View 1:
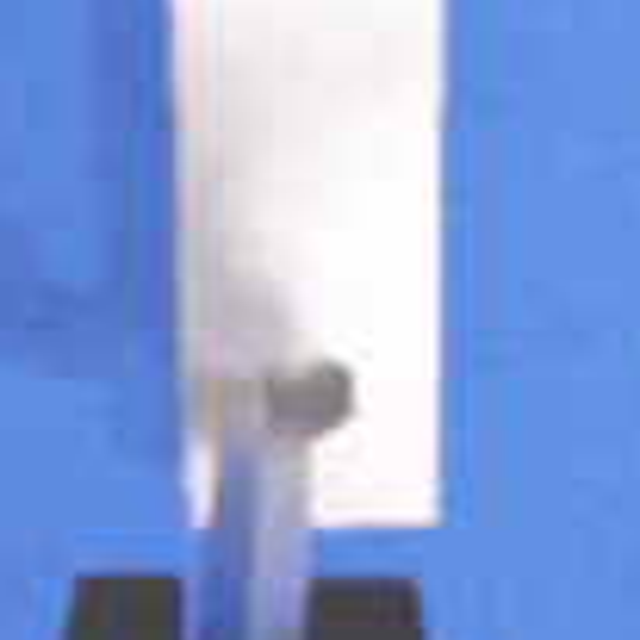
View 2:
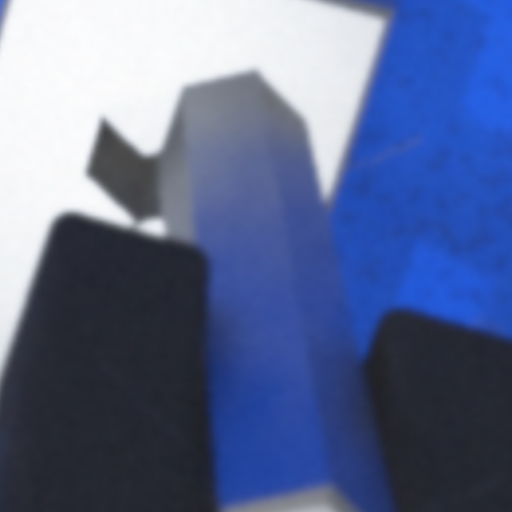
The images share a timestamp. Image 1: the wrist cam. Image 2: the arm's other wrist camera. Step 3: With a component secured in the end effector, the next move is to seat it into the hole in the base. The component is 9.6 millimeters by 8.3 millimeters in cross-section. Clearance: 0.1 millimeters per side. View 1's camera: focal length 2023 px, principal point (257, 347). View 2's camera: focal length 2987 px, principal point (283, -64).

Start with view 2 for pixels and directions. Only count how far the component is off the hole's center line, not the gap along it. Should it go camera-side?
No.
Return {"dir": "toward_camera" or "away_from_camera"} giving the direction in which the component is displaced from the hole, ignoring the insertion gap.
{"dir": "toward_camera"}
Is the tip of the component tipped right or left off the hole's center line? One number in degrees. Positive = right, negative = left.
-3
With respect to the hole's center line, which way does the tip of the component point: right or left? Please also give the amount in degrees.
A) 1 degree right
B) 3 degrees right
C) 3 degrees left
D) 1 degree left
C
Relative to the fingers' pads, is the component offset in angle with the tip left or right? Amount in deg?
Left, 2 degrees
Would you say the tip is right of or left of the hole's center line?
Right
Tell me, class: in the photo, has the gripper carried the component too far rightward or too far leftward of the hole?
It has carried it too far rightward.
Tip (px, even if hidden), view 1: (266, 437)
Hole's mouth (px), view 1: (309, 395)
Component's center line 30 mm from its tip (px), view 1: (253, 613)
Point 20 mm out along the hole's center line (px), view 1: (314, 481)
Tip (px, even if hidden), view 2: (232, 134)
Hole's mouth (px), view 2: (156, 157)
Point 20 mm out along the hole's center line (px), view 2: (142, 297)
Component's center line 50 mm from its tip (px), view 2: (280, 474)
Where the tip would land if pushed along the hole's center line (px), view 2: (232, 125)
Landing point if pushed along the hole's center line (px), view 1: (266, 431)
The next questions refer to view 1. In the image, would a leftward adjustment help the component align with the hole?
No
